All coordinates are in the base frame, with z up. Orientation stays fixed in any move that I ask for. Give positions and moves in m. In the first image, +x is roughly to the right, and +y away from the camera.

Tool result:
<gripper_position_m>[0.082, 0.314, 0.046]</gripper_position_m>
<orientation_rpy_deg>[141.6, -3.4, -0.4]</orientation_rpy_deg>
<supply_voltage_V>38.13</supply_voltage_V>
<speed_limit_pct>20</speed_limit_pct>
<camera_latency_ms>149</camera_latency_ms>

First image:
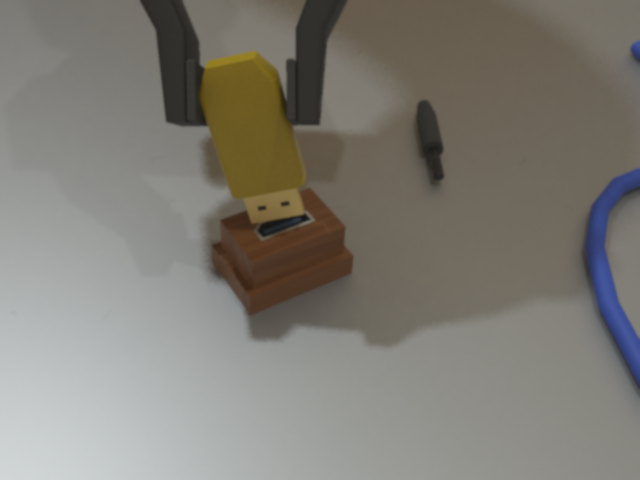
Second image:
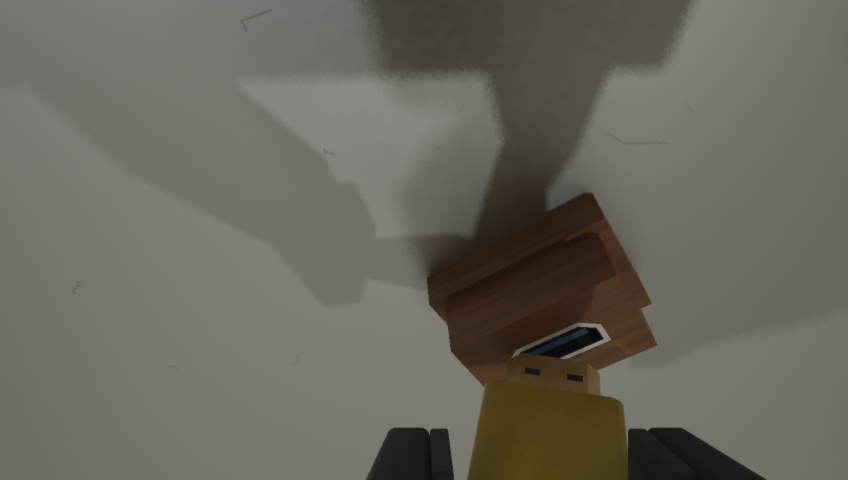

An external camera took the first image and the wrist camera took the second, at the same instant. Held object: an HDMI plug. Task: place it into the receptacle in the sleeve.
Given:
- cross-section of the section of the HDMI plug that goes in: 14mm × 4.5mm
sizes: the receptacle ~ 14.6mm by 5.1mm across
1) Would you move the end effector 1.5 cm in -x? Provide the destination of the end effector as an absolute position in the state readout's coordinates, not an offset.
[0.067, 0.314, 0.046]
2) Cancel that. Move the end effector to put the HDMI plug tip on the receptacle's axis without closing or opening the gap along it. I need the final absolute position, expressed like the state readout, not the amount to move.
[0.083, 0.315, 0.046]
